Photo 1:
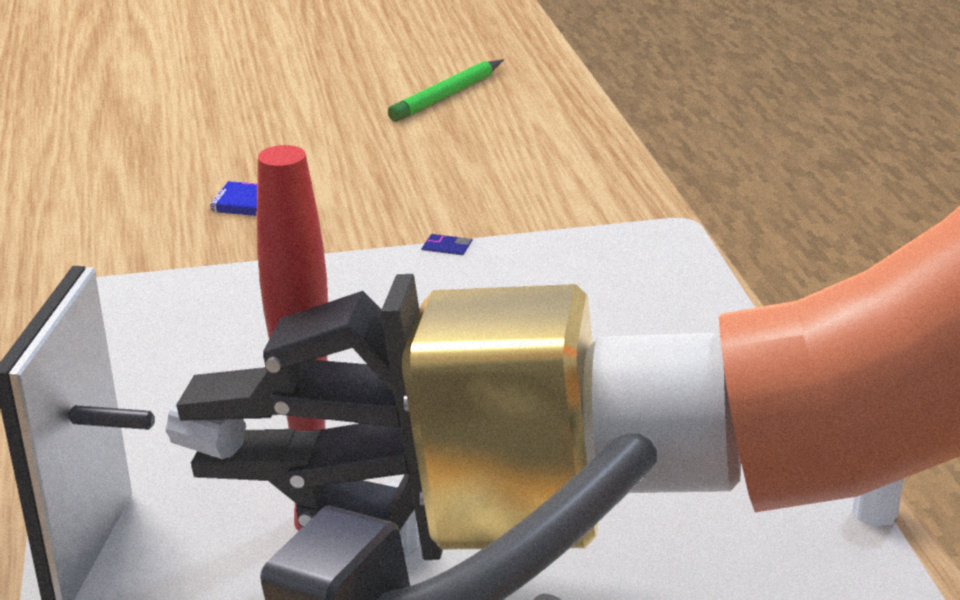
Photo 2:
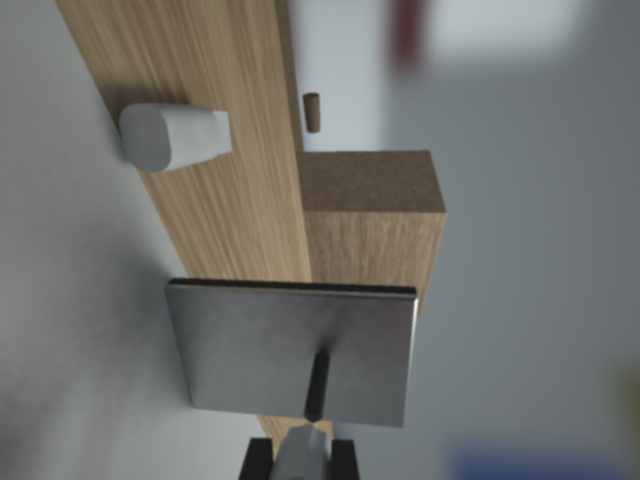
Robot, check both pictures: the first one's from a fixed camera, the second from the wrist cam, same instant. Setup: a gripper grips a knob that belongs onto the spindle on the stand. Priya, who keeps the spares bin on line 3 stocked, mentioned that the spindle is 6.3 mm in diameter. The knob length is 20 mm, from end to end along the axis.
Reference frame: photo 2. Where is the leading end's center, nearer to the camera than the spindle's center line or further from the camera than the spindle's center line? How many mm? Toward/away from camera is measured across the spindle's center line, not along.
Further, 2.0 mm
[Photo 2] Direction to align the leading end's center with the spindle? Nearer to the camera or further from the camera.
Nearer
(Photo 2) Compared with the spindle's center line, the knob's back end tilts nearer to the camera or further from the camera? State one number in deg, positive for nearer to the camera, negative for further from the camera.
20
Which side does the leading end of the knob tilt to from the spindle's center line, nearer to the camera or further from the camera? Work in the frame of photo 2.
Further
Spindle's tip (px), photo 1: (153, 420)
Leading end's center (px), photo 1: (180, 420)
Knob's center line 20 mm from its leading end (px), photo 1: (230, 435)
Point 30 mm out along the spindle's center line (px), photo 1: (243, 427)
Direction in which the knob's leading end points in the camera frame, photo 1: [-0.88, -0.21, 0.43]
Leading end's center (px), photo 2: (306, 448)
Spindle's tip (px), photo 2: (312, 418)
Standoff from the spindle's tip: 8.4 mm
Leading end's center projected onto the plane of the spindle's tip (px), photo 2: (311, 423)
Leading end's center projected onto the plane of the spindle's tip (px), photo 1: (155, 418)
